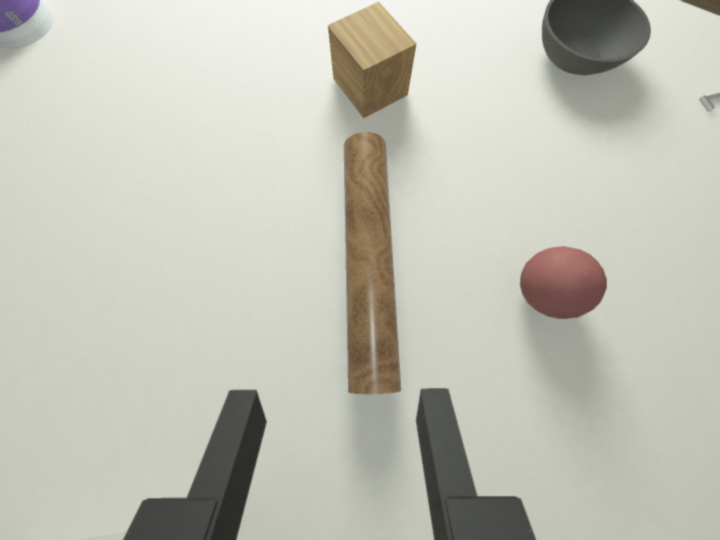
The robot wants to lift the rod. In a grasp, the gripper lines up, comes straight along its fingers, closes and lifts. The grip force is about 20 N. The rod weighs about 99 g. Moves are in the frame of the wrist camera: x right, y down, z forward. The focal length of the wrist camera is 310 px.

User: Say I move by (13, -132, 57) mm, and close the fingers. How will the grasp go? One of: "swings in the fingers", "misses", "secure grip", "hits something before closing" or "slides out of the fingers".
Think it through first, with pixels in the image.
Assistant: Open fingertips: (317, 131) and (422, 129)
Their height above the table: 79 mm
Way in: clear.
Between the pads: nothing. They close 49 mm to the side of it.
Answer: misses

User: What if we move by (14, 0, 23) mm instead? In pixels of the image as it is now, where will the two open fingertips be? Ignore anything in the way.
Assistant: (309, 383) and (439, 382)

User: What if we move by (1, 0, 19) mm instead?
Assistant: (278, 386) and (412, 385)

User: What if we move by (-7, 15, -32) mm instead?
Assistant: (203, 506) and (415, 505)
